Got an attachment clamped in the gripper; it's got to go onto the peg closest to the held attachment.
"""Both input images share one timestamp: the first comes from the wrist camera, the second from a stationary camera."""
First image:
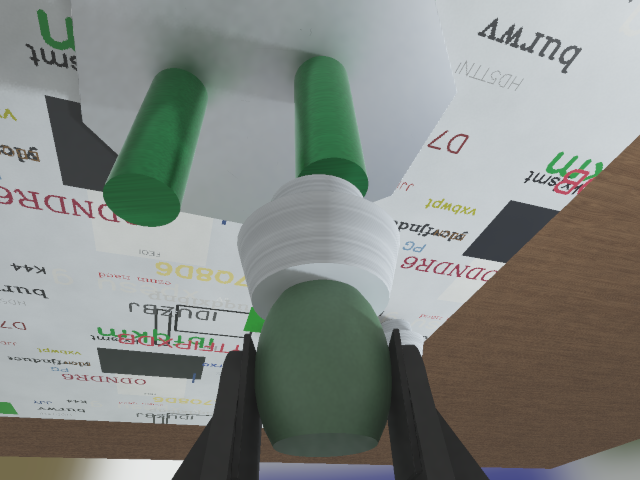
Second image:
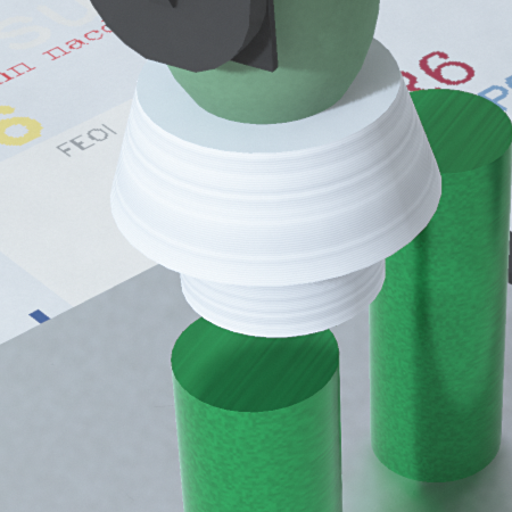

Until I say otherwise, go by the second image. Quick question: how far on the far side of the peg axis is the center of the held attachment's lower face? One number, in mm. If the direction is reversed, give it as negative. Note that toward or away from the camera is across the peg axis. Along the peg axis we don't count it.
+2.9
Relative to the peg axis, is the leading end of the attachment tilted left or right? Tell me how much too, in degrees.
Right, 1°
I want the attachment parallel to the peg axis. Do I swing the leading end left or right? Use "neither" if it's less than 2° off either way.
neither
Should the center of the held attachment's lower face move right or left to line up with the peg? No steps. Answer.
Left
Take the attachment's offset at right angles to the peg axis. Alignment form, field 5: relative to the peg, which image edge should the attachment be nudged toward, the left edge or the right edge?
Left edge
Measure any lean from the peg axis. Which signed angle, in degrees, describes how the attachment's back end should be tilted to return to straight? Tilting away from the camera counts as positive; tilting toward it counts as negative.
-2°
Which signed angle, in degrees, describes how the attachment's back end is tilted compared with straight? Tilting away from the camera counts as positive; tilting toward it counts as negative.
+2°
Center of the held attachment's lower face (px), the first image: (317, 209)
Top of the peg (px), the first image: (331, 187)
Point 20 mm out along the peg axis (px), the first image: (336, 237)
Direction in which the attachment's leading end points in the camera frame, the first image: [-0.03, -0.78, 0.63]
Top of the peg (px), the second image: (255, 355)
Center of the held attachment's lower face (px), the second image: (283, 275)
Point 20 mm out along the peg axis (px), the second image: (249, 235)
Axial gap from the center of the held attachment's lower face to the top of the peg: 10.9 mm
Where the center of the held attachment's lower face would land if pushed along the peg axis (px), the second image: (286, 339)
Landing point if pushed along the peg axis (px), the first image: (315, 183)
